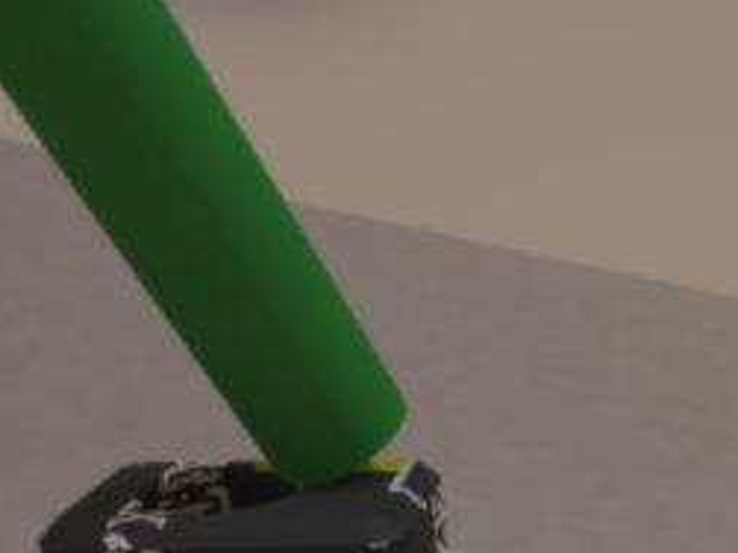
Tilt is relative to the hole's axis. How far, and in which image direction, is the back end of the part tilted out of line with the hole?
23° to the left

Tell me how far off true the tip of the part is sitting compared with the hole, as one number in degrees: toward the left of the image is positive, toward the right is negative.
-23°

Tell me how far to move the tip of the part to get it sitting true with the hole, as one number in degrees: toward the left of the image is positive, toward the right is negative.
23°

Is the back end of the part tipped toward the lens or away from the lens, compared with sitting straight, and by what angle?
Toward the lens, 17°

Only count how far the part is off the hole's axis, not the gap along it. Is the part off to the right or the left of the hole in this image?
The right

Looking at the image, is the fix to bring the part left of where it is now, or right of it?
The fix is to bring it left.

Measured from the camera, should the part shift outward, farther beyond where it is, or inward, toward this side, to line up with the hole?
Inward

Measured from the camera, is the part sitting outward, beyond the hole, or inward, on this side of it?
Outward

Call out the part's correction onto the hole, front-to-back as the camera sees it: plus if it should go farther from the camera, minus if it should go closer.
-3.0 mm
